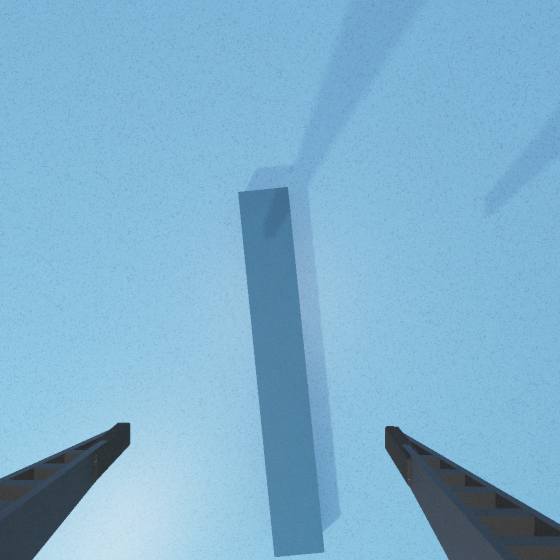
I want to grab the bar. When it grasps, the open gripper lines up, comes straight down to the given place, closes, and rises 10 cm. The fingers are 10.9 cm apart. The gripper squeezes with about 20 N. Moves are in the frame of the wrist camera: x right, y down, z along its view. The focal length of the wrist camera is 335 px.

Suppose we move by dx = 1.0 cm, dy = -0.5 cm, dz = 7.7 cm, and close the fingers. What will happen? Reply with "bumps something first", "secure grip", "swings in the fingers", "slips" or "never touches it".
never touches it

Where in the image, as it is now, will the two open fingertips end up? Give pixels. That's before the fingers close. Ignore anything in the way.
[197, 372] and [363, 374]

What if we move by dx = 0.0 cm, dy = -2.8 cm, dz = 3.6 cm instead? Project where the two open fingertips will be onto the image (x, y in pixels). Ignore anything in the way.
[160, 350] and [363, 352]

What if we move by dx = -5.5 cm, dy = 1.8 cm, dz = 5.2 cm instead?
[76, 423] and [263, 426]

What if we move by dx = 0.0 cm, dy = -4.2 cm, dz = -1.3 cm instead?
[115, 341] and [395, 344]

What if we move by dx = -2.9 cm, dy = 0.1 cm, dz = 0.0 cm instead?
[63, 435] and [317, 439]
